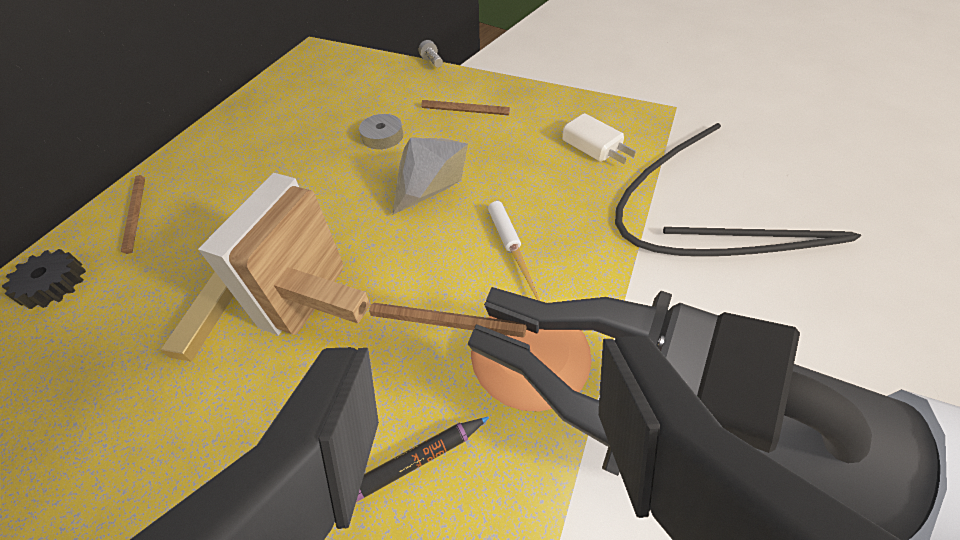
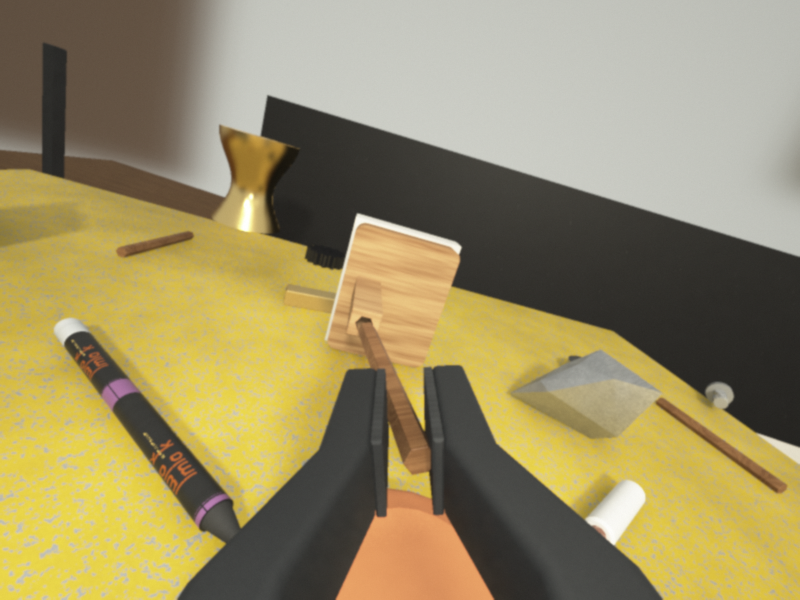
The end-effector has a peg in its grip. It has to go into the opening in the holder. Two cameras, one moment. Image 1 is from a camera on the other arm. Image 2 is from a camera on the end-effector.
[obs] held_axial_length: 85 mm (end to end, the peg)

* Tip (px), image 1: x=372, y=309
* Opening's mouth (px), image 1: x=362, y=308
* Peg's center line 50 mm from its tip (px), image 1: x=458, y=321
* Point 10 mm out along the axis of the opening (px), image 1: x=378, y=313
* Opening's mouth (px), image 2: x=364, y=324
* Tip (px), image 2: x=366, y=330
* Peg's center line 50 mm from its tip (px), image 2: x=389, y=385
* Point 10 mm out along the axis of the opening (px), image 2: x=363, y=334
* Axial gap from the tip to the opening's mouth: 5.8 mm
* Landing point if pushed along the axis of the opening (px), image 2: x=366, y=324
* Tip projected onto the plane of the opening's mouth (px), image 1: x=363, y=306
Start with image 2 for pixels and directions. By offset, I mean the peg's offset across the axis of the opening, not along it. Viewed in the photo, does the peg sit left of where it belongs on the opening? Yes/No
No
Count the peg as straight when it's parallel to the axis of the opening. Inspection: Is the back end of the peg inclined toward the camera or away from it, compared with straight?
The back end is inclined 4° toward the camera.
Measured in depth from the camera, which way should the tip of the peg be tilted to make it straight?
Toward the camera
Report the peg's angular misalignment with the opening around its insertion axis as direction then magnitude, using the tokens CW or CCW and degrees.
CCW 19
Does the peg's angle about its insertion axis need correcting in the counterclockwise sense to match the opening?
No.
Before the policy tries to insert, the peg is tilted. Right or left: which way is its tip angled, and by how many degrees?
Left, 9 degrees
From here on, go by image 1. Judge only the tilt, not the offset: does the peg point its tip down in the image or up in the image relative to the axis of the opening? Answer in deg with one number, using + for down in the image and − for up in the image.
9
